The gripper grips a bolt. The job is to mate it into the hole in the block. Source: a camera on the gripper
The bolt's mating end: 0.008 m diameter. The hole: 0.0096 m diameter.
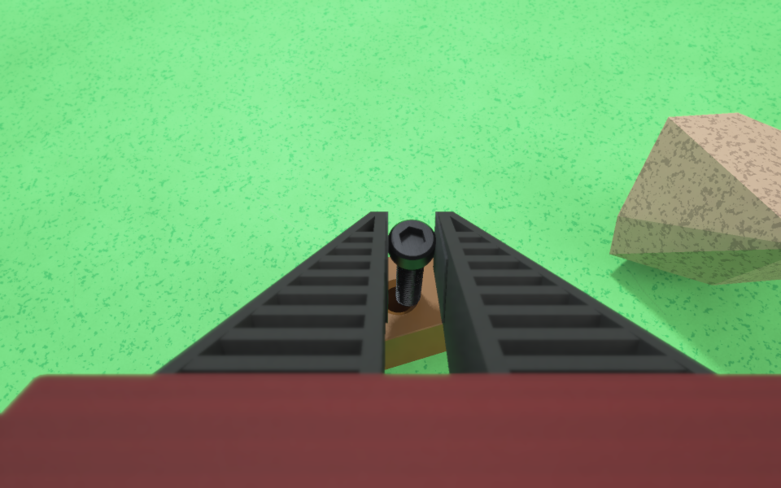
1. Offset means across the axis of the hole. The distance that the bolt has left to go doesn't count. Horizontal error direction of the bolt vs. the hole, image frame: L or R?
R
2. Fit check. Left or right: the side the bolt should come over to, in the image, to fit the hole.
Left
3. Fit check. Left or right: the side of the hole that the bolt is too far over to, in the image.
Right
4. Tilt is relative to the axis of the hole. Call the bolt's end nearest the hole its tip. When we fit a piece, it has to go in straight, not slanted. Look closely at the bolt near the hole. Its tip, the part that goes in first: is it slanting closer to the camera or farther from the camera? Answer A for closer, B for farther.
B
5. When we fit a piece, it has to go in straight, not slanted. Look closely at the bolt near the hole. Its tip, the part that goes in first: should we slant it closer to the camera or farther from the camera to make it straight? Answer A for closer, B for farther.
A
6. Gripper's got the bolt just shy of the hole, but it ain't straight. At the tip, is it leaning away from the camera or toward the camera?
Away
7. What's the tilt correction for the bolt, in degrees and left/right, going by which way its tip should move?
2° right
